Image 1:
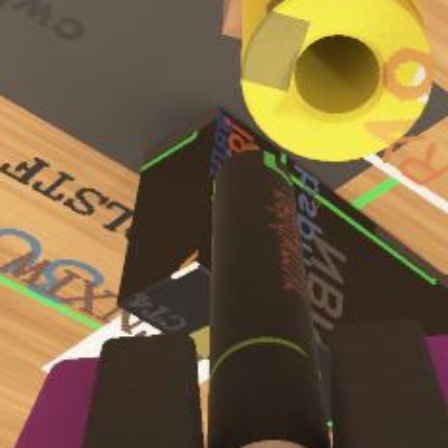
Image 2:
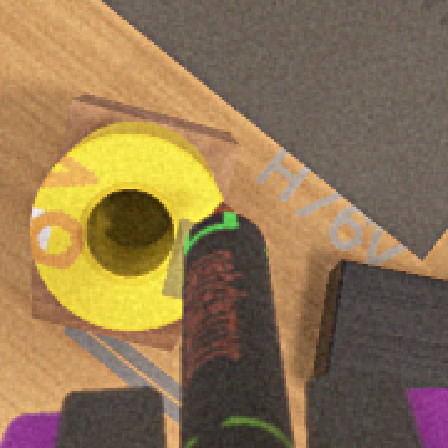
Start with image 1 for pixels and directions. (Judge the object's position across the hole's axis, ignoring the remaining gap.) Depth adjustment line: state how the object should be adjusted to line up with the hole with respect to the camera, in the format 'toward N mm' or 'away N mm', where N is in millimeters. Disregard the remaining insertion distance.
toward 3.5 mm

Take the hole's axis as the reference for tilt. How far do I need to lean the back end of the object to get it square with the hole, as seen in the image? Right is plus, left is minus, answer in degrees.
-2°

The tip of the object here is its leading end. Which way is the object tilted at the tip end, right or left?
Left

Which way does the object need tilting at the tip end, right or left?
Right

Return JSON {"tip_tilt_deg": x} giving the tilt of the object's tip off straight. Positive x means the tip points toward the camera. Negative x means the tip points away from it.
{"tip_tilt_deg": -12}

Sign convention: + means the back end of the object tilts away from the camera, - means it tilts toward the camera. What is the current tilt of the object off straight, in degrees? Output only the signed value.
-12

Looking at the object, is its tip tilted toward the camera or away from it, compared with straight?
away

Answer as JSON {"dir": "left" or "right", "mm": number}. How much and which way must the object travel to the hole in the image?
{"dir": "right", "mm": 10.7}
